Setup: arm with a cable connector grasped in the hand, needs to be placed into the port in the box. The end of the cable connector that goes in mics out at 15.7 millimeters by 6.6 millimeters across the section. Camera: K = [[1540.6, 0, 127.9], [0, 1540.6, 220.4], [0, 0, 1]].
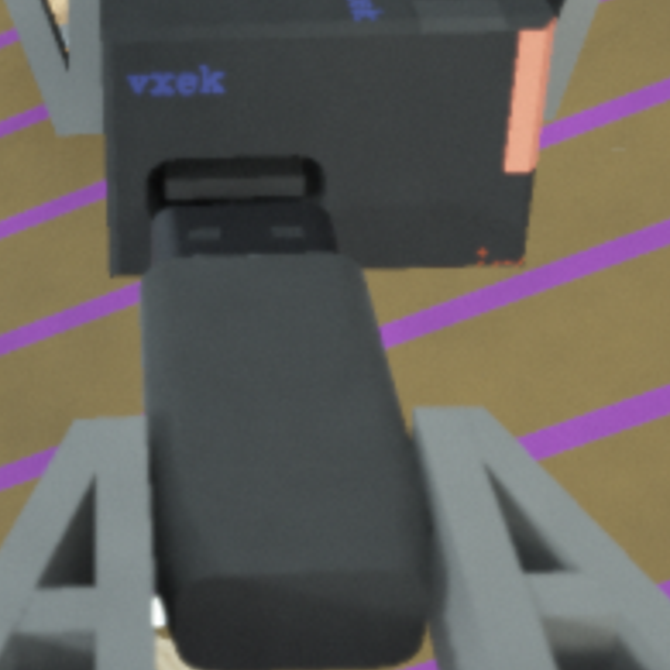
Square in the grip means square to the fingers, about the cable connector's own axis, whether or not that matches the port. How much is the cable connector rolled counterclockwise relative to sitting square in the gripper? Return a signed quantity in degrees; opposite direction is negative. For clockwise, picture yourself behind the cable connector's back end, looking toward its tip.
0
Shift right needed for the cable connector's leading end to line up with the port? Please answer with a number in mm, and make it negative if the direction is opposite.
0
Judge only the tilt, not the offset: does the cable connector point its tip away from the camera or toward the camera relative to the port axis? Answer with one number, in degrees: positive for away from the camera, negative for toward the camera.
0
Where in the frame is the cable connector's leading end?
[240, 235]
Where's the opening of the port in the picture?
[235, 192]
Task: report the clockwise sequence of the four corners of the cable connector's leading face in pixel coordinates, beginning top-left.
[149, 205], [333, 200], [329, 264], [151, 270]
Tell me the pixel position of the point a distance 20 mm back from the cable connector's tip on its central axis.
[262, 374]
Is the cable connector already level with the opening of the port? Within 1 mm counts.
No
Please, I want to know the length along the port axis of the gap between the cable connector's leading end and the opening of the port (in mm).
8
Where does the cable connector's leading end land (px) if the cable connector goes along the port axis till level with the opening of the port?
[234, 191]
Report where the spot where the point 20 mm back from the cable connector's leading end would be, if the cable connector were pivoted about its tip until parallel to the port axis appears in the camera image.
[261, 374]
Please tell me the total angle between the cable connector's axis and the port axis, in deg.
0
